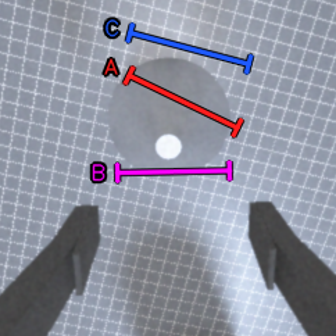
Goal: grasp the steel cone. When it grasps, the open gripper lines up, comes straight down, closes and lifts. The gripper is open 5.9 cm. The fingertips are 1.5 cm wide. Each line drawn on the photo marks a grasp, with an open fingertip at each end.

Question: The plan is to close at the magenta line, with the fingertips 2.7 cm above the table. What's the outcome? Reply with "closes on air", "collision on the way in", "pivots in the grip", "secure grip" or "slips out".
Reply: slips out
